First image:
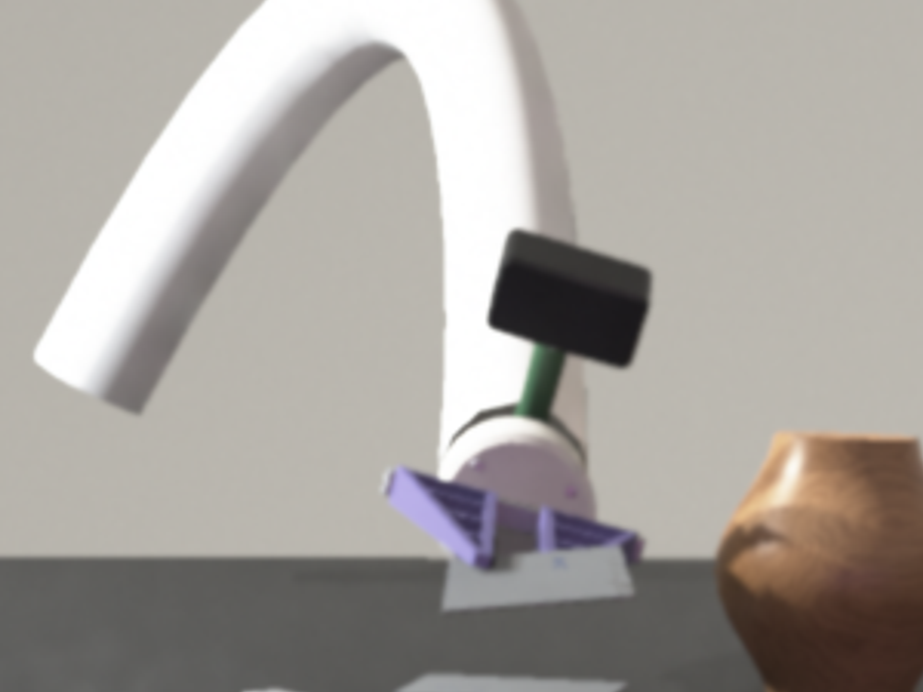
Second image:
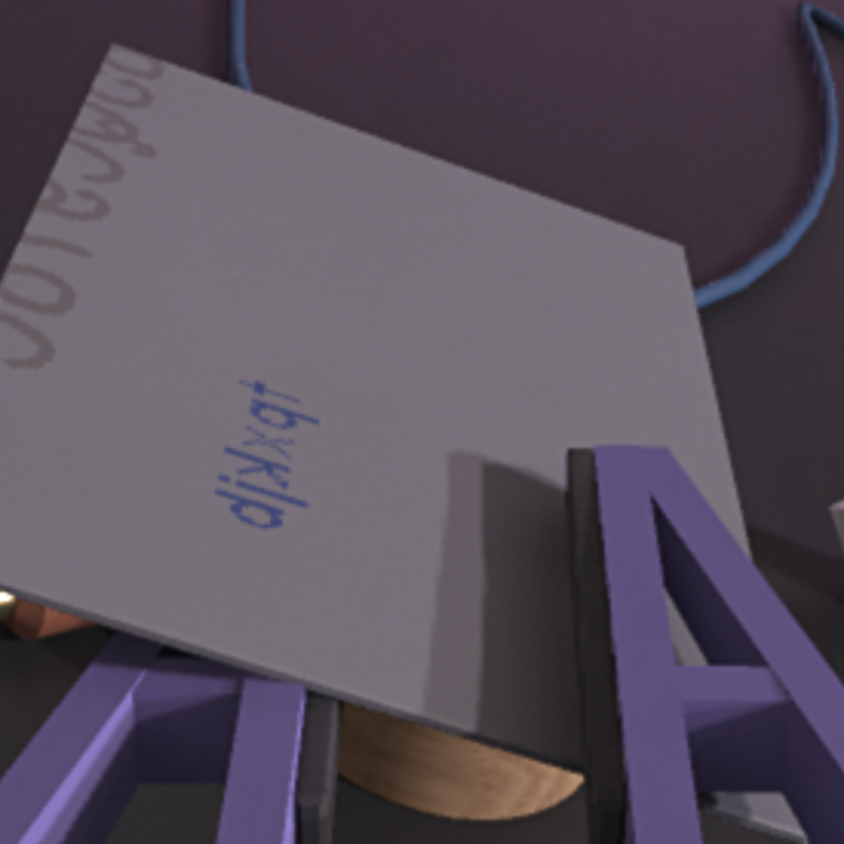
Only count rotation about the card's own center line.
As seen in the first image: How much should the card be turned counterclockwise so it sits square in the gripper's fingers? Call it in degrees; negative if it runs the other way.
-20
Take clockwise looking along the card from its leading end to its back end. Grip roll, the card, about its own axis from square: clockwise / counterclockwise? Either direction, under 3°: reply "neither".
counterclockwise
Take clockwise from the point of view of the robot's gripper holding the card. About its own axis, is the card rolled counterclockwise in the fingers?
no
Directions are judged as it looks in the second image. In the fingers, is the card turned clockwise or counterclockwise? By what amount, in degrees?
clockwise, 20°
